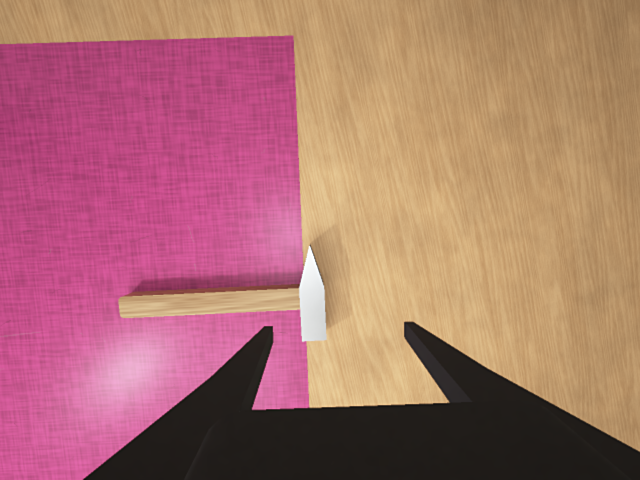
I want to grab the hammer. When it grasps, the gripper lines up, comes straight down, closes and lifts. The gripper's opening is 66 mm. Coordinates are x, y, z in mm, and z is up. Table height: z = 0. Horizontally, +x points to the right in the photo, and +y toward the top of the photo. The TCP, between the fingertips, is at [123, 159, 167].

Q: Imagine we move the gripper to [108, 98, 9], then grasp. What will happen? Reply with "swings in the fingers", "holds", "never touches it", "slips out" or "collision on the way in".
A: holds

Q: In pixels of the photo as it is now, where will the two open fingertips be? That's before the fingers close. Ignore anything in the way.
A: [281, 327] and [343, 325]

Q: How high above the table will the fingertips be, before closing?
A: 9 mm

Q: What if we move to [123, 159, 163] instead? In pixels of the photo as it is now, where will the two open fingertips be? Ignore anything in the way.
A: [274, 330] and [401, 326]

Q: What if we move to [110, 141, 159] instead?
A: [251, 359] and [374, 355]

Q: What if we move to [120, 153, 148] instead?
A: [272, 329] and [388, 325]
